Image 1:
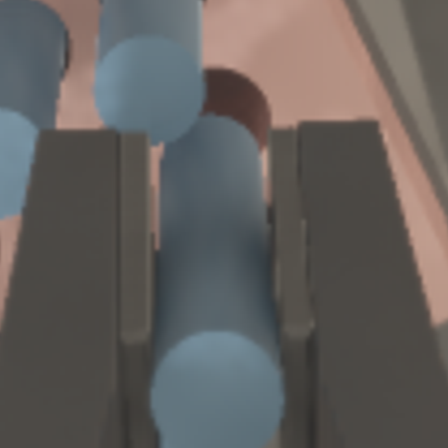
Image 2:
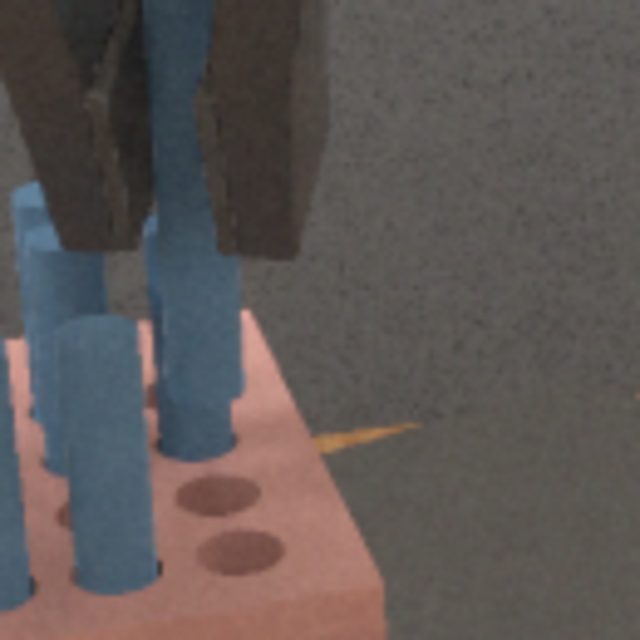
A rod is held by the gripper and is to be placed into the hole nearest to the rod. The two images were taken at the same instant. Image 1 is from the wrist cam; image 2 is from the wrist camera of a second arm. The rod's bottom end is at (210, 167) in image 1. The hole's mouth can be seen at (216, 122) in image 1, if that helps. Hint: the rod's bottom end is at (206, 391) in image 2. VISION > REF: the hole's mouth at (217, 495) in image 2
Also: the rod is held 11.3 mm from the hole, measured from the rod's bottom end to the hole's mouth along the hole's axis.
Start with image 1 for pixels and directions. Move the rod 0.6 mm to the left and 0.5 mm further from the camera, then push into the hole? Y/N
No. That move goes the wrong way. Tilt the rod's back end 3 deg further from the camera, pivoting on its tip. Shift the rod 0.6 mm to the right and 0.5 mm further from the camera. Then slide it straight in.
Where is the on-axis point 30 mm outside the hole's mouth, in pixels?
(223, 276)
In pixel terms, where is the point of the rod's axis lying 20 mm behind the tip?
(213, 261)
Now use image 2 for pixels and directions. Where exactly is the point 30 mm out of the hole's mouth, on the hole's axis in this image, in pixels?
(199, 215)
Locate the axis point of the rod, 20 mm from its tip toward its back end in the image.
(195, 197)
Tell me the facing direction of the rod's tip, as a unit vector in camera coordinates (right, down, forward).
[0.01, 0.93, 0.37]
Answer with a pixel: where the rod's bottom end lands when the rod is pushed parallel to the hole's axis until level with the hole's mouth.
(213, 492)
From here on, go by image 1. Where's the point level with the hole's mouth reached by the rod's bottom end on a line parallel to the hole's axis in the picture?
(208, 115)
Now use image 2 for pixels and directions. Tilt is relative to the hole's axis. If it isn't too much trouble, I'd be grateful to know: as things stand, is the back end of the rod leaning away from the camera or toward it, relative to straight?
Away
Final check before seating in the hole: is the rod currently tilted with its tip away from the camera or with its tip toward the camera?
It is tilted with its tip 3° toward the camera.
